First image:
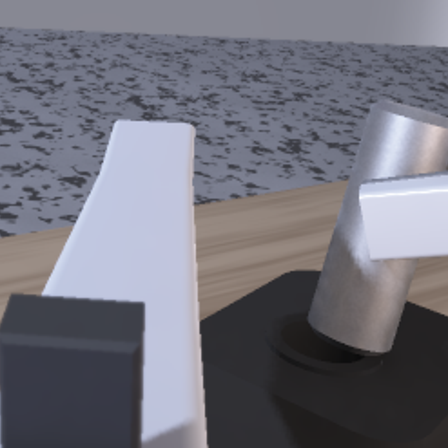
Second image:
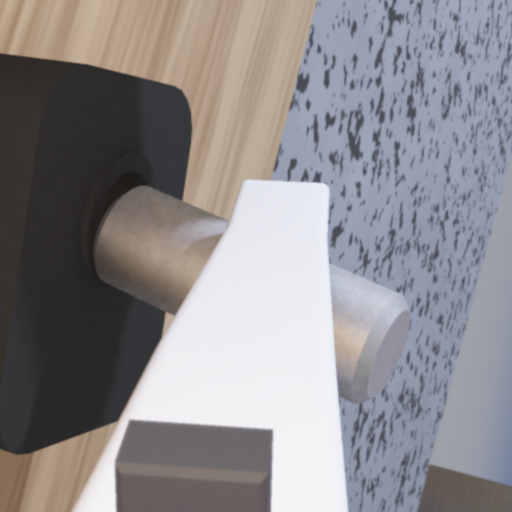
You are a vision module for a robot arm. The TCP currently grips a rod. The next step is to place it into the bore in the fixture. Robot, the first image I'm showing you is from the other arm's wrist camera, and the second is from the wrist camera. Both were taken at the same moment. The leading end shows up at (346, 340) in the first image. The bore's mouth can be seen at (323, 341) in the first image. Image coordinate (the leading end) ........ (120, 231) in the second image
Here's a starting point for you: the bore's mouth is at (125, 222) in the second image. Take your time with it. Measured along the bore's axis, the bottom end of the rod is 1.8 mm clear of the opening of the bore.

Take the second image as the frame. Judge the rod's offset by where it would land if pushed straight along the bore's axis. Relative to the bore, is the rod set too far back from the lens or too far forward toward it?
Too far forward toward the lens, 4.8 mm.

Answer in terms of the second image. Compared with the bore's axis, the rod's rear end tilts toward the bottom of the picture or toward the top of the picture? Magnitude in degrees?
Down, 12°

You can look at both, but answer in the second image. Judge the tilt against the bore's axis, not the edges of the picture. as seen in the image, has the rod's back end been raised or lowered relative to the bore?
it's been lowered.

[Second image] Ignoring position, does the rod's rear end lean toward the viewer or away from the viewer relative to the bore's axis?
Toward

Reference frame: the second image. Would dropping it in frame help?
No

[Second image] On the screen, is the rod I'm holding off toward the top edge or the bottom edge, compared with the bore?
bottom
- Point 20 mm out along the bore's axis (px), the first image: (336, 264)
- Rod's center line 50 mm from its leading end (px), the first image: (406, 142)
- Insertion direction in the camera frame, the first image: [-0.11, 0.97, 0.21]
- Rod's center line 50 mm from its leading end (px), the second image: (347, 334)
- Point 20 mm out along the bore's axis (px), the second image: (215, 239)
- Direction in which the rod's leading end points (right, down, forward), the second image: [-0.84, -0.33, 0.44]
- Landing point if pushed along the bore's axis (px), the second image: (112, 229)
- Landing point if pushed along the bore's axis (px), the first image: (345, 347)

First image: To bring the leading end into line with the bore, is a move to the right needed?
No
